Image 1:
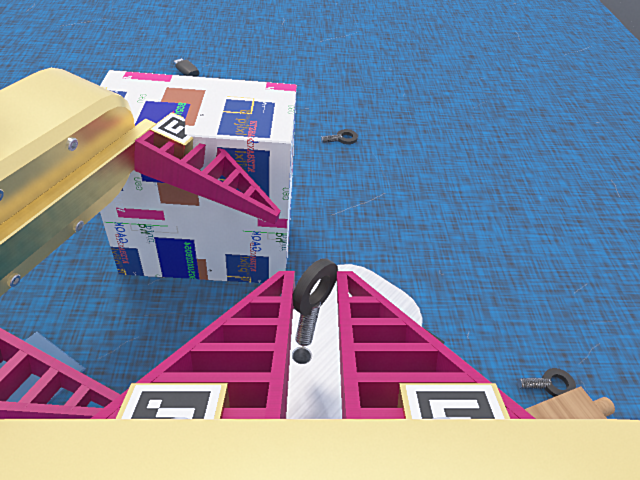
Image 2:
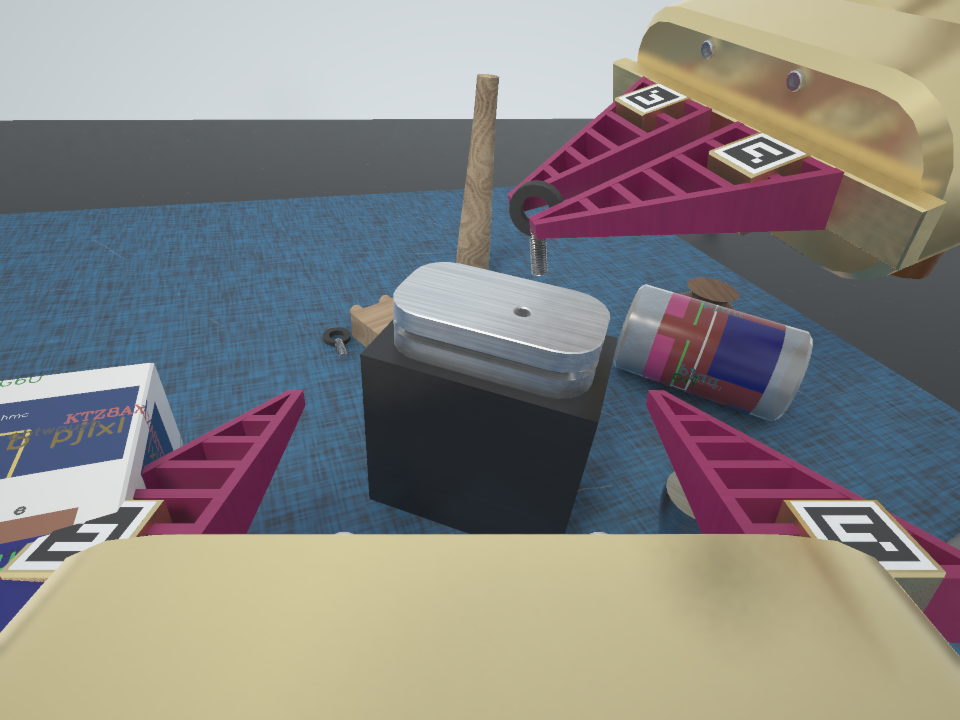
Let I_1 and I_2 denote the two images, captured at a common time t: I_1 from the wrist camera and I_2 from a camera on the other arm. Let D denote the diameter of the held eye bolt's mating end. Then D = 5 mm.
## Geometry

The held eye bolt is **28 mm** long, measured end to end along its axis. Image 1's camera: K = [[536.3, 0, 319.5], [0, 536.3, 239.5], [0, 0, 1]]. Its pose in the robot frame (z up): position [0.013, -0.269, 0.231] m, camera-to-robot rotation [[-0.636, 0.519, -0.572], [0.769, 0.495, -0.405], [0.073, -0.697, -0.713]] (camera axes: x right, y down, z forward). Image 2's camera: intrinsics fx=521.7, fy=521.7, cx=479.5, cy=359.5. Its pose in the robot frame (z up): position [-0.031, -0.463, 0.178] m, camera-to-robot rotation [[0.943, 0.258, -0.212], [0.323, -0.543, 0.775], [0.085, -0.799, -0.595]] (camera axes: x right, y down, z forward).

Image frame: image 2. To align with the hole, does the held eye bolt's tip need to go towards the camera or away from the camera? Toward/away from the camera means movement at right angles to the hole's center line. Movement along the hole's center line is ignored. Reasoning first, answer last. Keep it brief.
Image 2: bottom at [539, 272], hole at [522, 311]
Image 1: bottom at [303, 340], hole at [301, 355]
Let g be the gap along the axis, d the offset away from image 2's camera, and s the offset to the right in image 2
s ≈ 3.3 mm
In image 2 it looks 12.6 mm out along the axis: 0.86 g + 0.51 d - 0.01 s = 12.6
In image 1 it looks 0.1 mm across the axis (right is positive): 0.89 d - 0.45 s = 0.1
Solving: g = 13.6 mm, d = 1.8 mm
So: Towards
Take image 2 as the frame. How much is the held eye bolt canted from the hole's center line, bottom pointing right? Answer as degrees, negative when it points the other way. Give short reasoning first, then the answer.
Bottom at [539, 272]
20 mm back along its center line: [536, 208]
If it were straight, that would be at [550, 209]
The difference has a component of 13.9 px left
At about 3.52 px/mm, that's 13.9 / 3.52 = 3.9 mm
Its back end leans asin(3.9 / 20) = 11° that way, so its bottom points right
So: 11
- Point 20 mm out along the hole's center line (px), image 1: [305, 315]
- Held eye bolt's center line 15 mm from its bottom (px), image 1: [312, 300]
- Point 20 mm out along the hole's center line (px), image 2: [531, 254]
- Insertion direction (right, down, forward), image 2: [-0.08, 0.80, 0.60]
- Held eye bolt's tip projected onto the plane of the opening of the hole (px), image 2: [533, 310]
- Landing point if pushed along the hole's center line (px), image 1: [301, 366]
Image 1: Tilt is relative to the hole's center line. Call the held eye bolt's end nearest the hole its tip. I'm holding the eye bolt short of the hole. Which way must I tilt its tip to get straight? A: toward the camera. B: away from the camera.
B
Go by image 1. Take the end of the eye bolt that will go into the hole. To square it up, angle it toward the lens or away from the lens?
Away from the lens
